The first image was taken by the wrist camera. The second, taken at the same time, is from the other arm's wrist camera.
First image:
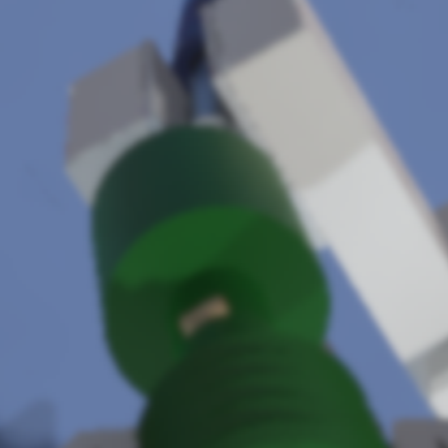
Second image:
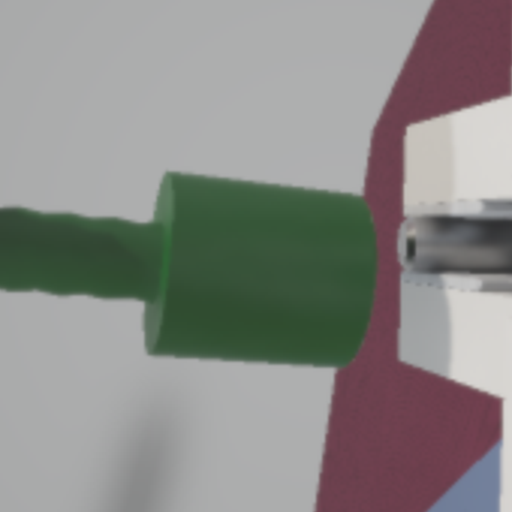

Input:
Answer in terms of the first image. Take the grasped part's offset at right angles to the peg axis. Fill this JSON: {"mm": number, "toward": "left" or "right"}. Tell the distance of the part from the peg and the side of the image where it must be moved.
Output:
{"mm": 1.5, "toward": "right"}

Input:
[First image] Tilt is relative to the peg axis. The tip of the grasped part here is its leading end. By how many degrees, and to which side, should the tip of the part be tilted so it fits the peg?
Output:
8° to the right

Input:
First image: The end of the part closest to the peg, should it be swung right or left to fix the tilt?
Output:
It should be swung right.

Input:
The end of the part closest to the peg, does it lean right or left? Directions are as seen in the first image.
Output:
It leans left.

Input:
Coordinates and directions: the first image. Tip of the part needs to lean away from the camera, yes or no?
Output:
Yes

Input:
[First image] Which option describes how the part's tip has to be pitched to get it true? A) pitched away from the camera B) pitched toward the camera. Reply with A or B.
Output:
A

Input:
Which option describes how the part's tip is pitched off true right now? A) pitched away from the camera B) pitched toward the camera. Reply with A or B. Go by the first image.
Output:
B

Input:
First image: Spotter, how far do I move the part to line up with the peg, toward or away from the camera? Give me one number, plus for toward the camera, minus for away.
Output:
+4.8 mm

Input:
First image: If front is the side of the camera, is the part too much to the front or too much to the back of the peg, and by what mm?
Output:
Too much to the back, 4.8 mm.

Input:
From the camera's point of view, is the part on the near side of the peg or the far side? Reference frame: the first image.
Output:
The far side.
